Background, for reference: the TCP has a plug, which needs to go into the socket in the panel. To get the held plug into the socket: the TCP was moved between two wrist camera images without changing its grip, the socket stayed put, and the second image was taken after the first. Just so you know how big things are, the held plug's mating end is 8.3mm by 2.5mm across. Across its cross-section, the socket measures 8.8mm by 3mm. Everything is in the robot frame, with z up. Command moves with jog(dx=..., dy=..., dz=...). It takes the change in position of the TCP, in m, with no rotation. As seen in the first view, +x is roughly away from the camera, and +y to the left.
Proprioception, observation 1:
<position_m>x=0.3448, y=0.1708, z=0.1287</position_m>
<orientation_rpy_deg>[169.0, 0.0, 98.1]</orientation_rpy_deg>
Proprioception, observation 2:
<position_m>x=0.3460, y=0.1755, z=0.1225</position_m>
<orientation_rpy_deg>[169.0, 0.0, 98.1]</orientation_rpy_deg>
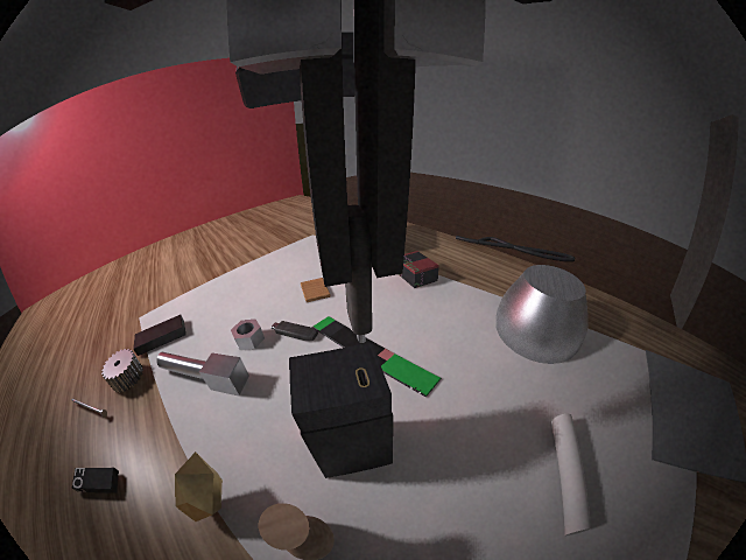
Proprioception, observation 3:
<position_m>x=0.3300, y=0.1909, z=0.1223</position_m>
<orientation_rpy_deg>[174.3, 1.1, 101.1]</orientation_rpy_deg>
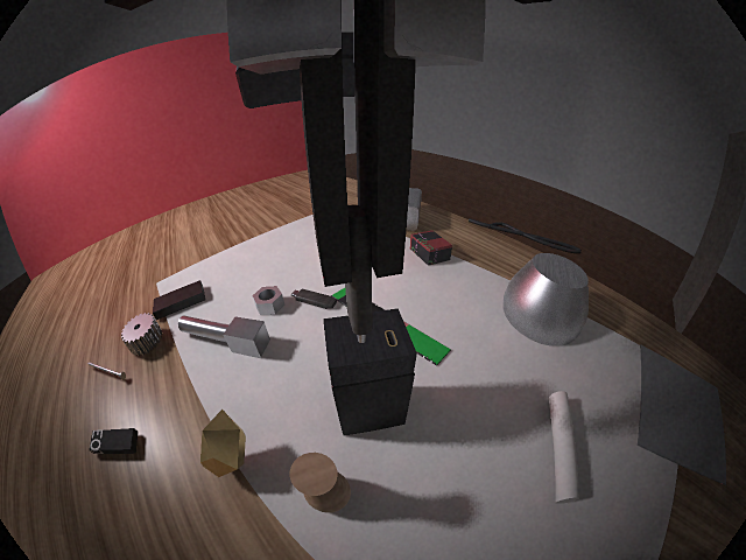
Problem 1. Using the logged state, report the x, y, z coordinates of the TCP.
x=0.3300, y=0.1909, z=0.1223
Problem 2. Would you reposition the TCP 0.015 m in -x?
jog(dx=-0.0150, dy=0.0000, dz=0.0000)
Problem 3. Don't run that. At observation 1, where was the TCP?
x=0.3448, y=0.1708, z=0.1287
